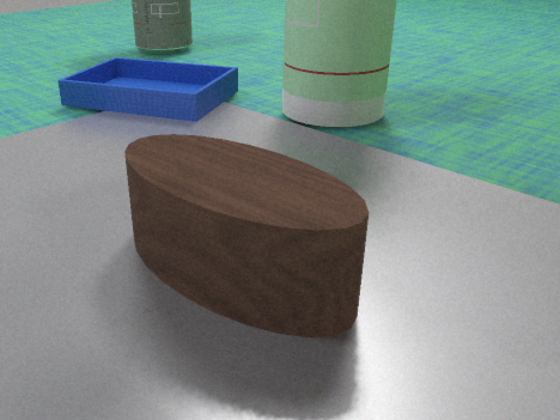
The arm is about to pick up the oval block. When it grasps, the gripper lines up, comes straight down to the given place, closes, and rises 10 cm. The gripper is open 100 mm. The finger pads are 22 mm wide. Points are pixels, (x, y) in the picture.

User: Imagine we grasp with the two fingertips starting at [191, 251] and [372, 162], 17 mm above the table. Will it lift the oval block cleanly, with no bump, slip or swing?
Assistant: No
